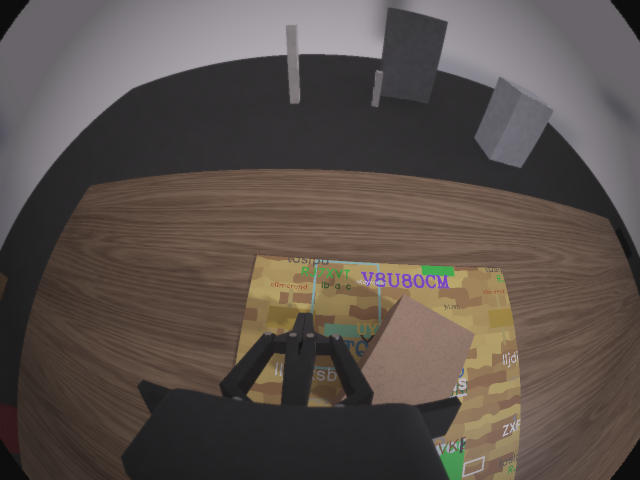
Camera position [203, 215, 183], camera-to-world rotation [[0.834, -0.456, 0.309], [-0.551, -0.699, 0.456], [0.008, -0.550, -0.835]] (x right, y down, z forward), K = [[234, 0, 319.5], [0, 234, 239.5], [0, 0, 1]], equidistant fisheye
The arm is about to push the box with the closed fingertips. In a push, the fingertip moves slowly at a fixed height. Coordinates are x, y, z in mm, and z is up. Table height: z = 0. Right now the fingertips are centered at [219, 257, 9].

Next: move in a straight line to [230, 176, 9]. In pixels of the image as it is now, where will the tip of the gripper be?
[381, 397]

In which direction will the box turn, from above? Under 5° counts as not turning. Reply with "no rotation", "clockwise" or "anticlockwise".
anticlockwise

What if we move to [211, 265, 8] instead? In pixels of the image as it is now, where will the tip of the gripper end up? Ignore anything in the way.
[291, 316]
